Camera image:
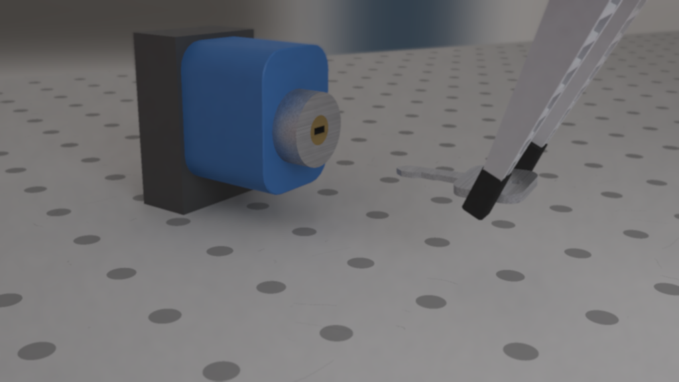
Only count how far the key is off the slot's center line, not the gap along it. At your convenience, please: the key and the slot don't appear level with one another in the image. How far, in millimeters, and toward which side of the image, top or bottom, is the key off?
Toward the bottom, 9.6 mm

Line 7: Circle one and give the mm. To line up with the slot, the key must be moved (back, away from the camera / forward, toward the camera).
Back, away from the camera, 7.0 mm

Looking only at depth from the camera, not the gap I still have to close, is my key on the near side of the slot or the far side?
It's on the near side.

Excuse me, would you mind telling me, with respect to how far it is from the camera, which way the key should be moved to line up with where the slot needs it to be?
Farther from the camera

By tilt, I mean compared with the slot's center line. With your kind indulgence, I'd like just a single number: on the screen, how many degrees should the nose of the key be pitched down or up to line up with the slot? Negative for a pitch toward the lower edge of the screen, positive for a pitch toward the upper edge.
+3.0°

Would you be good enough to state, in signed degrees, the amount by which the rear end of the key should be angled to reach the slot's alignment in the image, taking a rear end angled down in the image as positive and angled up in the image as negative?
+3.0°

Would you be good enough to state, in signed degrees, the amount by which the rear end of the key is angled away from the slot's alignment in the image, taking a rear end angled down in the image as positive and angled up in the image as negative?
-3.0°

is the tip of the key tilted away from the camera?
no
